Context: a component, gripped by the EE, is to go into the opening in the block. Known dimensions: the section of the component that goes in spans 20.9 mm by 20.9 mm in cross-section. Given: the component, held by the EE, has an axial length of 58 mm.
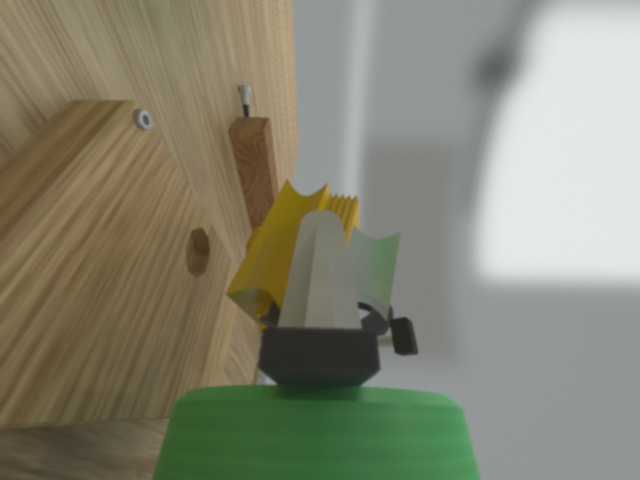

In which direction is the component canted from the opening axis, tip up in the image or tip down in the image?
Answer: Up

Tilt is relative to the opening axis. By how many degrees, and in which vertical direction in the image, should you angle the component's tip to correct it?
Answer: 9° down

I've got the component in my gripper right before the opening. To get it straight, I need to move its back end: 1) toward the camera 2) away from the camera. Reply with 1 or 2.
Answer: 2

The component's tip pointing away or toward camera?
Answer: away

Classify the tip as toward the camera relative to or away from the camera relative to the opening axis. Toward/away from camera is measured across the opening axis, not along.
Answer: Away

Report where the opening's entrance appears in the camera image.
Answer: (199, 252)

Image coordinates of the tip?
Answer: (258, 249)

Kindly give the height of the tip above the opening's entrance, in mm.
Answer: 25.9 mm

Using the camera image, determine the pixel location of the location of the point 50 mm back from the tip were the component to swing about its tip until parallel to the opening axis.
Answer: (371, 251)
